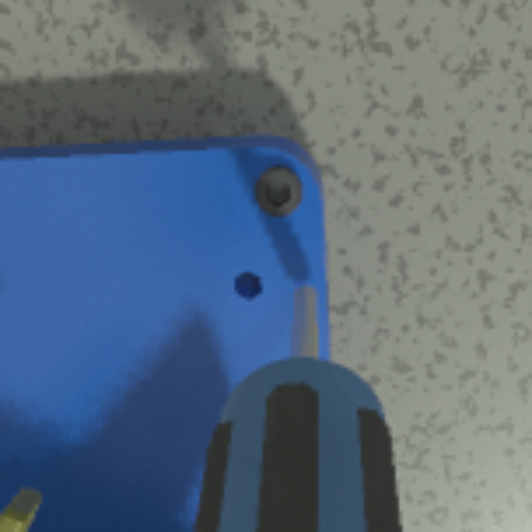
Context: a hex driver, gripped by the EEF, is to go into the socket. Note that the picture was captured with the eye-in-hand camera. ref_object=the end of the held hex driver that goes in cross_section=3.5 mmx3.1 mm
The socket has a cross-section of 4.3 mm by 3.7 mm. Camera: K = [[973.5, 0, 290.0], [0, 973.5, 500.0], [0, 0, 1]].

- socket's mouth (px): (248, 285)
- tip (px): (305, 295)
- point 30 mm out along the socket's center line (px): (220, 369)
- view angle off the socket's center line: 19°
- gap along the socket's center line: 2.7 mm
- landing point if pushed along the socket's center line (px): (306, 289)
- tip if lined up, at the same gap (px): (246, 291)
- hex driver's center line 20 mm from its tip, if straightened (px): (297, 350)
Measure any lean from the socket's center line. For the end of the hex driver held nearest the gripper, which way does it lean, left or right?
right
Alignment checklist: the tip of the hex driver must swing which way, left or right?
right
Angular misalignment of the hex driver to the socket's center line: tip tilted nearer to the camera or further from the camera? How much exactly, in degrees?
5° nearer
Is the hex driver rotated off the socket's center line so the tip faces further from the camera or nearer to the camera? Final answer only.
nearer
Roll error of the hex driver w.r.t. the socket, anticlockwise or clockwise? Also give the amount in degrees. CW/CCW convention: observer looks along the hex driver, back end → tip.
Hard to tell from this view: probably between 33° clockwise and 1° anticlockwise. I'd look again from closer, or from another side.
